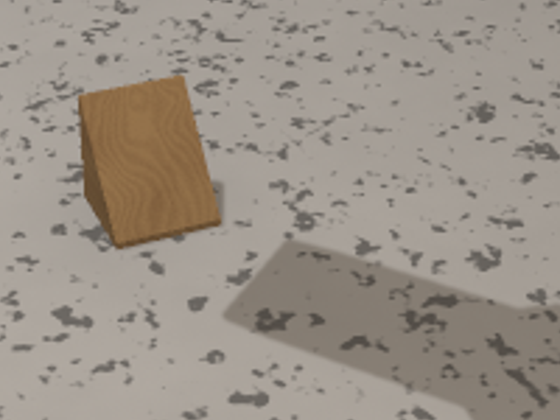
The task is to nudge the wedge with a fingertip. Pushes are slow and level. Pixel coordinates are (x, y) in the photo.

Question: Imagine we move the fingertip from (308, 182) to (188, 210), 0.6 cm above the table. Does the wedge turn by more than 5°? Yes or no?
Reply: Yes
